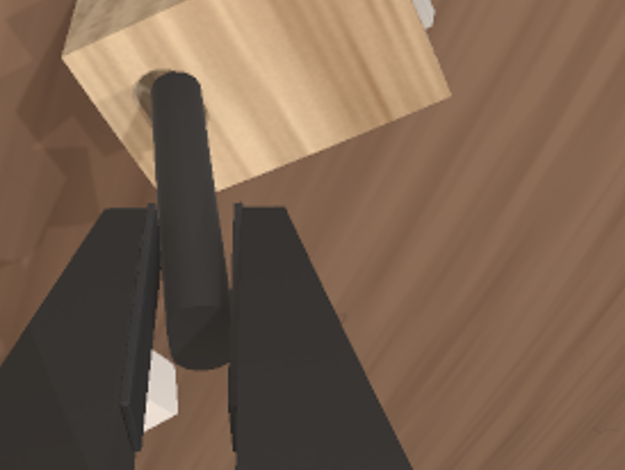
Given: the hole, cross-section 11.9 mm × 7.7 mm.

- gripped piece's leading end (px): (177, 104)
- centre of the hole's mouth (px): (170, 106)
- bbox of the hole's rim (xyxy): [135, 71, 204, 138]
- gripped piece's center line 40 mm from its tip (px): (201, 333)
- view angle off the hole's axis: 36 degrees
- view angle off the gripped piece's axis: 37 degrees
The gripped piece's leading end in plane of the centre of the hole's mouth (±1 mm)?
yes
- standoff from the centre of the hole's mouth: 1 mm
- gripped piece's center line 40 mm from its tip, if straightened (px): (167, 330)
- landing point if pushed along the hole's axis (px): (177, 102)
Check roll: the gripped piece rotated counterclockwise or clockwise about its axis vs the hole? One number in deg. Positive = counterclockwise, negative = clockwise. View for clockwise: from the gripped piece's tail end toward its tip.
-24
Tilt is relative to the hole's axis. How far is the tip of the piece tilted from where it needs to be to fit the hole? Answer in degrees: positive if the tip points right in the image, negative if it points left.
-5°
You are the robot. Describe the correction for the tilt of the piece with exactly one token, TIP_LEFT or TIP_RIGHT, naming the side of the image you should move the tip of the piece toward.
TIP_RIGHT
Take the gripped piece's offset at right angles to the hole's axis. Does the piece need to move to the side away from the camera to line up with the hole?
Yes
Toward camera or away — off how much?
1 mm toward the camera.
